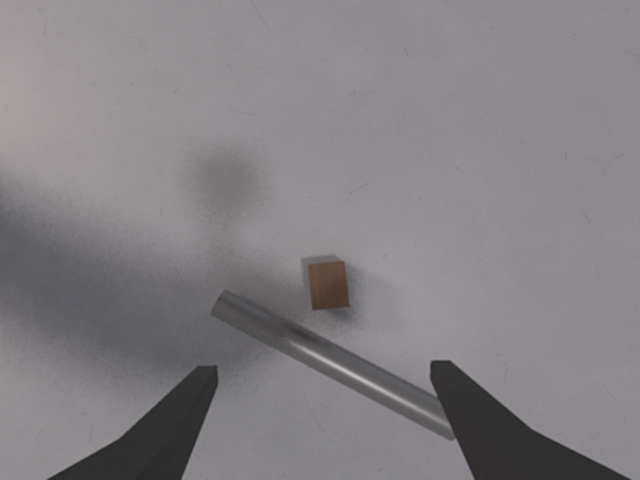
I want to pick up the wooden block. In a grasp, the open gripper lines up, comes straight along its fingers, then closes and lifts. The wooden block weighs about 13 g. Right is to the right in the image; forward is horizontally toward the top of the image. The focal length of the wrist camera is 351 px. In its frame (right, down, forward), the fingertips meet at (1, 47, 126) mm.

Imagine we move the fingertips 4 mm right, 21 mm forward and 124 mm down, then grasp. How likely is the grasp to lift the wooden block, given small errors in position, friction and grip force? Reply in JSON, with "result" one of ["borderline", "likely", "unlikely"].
{"result": "likely"}

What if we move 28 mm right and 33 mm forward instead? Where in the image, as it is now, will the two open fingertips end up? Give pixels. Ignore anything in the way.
(296, 281) and (506, 277)

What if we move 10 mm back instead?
(217, 402) and (430, 397)

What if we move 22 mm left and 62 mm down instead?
(210, 334) and (352, 331)

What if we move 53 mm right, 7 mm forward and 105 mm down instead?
(345, 308) and (460, 305)
